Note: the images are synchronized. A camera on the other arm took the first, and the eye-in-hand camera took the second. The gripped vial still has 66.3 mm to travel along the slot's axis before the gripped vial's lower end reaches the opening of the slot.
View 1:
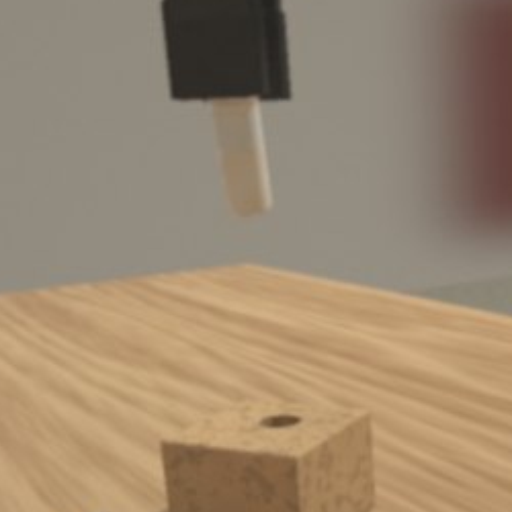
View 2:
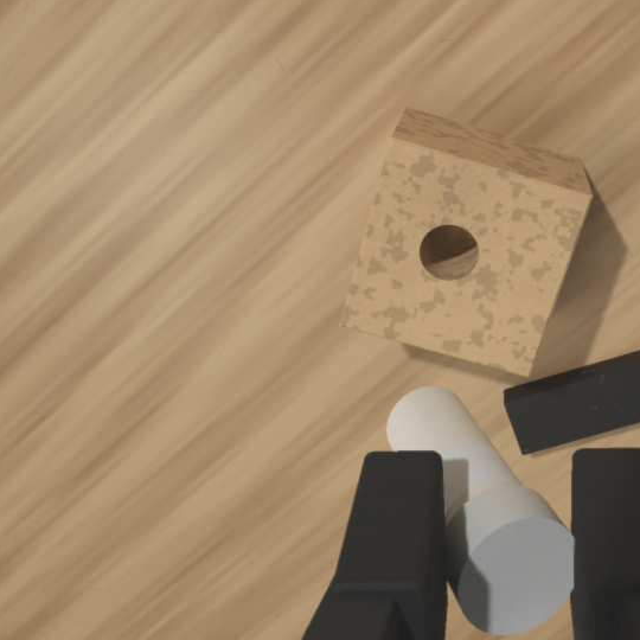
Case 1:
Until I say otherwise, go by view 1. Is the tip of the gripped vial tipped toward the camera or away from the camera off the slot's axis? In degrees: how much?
away, 21 degrees

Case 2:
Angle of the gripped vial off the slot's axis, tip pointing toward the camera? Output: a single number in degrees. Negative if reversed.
-21

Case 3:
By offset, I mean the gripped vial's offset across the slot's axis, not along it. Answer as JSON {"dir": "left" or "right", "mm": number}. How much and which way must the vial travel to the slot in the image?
{"dir": "right", "mm": 3}

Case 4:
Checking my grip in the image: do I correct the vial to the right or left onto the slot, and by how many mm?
Right, 3 mm

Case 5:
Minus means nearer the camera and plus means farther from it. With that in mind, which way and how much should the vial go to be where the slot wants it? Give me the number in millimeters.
-1 mm

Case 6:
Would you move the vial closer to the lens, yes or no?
Yes

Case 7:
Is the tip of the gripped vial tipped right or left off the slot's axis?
right

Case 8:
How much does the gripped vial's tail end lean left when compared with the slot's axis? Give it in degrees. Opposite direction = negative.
+3
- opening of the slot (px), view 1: (279, 421)
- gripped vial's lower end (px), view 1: (250, 208)
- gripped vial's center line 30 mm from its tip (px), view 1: (234, 107)
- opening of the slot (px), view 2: (449, 252)
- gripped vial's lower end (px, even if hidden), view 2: (424, 421)
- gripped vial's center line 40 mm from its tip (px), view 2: (518, 574)
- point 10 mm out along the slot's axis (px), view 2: (446, 269)
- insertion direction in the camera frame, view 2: [-0.01, -0.29, 0.96]
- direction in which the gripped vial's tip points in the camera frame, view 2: [-0.36, -0.23, 0.90]
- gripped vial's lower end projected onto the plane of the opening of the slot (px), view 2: (448, 267)
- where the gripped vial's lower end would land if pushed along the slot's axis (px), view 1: (268, 421)
